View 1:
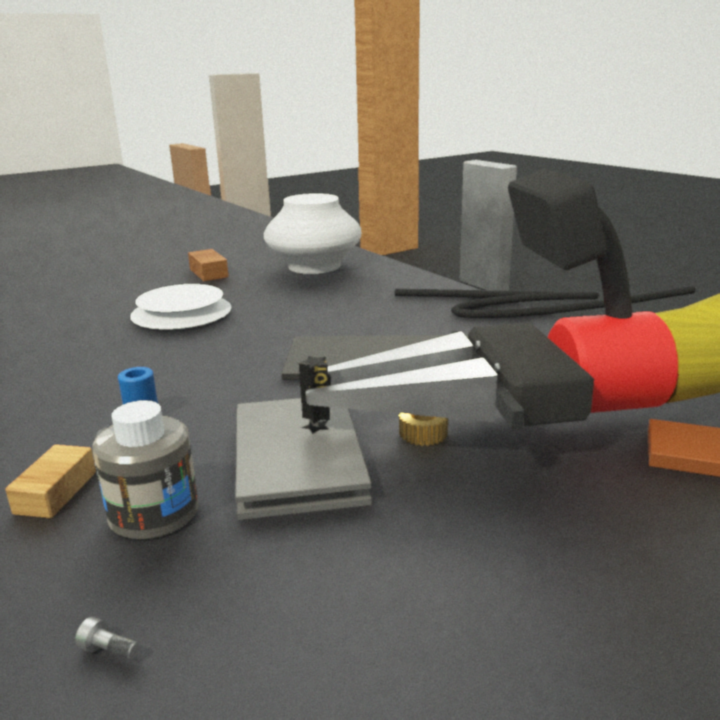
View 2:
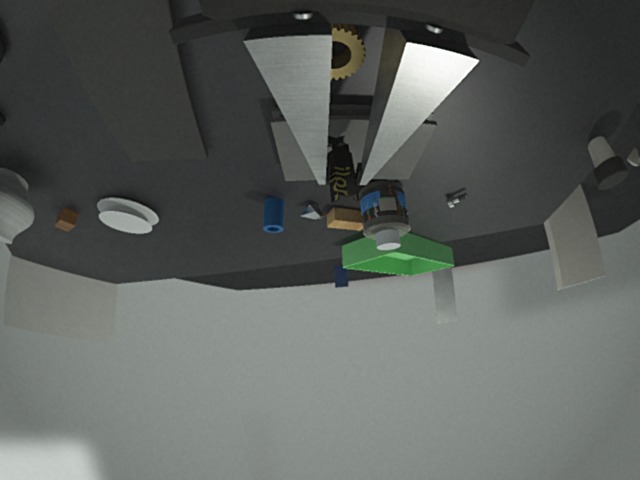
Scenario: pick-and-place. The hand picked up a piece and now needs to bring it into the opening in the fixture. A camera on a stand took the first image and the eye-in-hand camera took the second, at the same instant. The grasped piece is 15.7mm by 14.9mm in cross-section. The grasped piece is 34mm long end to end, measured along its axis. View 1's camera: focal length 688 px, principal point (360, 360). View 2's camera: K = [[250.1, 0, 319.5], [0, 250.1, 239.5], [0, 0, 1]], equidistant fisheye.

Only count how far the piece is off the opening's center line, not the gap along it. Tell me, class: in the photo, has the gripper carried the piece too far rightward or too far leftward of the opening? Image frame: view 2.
It has carried it too far rightward.

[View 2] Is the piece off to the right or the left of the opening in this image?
The right

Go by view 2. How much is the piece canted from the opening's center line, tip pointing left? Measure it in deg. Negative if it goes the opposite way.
3

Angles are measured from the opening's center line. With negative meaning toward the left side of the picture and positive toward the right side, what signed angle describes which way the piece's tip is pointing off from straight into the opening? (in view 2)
-3°

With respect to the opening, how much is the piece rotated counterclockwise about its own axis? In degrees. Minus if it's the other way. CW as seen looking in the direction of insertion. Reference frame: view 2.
-1

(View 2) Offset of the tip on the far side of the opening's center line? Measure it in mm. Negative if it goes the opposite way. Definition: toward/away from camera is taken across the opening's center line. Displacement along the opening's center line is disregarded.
-0.6

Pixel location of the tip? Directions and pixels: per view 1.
(317, 417)

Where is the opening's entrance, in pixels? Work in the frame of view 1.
(316, 426)

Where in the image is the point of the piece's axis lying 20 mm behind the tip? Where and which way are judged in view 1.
(315, 385)

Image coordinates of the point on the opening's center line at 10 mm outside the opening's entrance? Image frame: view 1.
(315, 410)

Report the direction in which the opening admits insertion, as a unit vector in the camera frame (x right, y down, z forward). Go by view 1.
[0.03, 0.92, 0.40]

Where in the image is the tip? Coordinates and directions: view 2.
(339, 150)

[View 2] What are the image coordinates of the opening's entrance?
(335, 142)

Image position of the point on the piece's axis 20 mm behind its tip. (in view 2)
(343, 177)

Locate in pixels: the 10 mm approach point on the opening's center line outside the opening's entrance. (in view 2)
(336, 155)

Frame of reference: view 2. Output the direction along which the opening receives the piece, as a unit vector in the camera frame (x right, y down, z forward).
[-0.03, -0.95, 0.31]

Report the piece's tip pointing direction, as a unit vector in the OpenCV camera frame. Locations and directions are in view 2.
[-0.07, -0.95, 0.31]

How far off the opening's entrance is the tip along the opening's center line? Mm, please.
6.4 mm

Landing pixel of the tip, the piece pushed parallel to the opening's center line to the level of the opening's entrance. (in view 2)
(338, 142)

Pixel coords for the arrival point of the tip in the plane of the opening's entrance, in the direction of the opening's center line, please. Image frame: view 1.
(317, 427)
